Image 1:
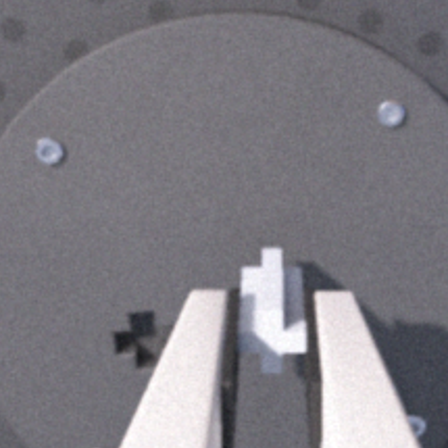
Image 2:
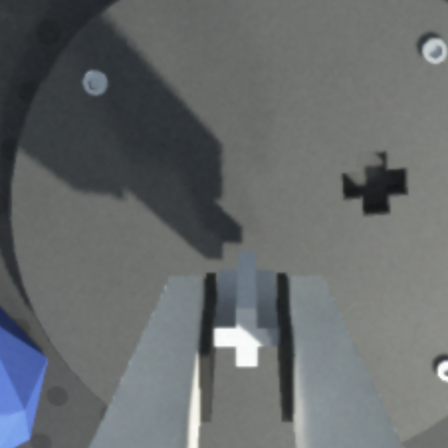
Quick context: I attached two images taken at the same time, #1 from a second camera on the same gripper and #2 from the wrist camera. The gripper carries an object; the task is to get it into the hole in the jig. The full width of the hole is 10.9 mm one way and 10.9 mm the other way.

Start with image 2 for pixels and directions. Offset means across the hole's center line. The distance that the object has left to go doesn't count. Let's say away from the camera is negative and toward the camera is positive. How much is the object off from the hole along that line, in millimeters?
-14.2 mm

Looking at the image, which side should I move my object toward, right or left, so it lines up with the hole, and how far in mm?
Right, 22.4 mm

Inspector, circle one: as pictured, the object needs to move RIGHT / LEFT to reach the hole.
Right

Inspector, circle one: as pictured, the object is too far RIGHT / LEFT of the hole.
Left

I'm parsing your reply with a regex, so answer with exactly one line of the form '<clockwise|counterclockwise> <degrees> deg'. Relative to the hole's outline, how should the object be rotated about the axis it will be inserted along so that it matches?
counterclockwise 6 deg

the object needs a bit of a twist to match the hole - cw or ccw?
ccw

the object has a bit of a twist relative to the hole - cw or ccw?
cw

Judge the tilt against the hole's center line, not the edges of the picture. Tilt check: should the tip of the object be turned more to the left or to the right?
right
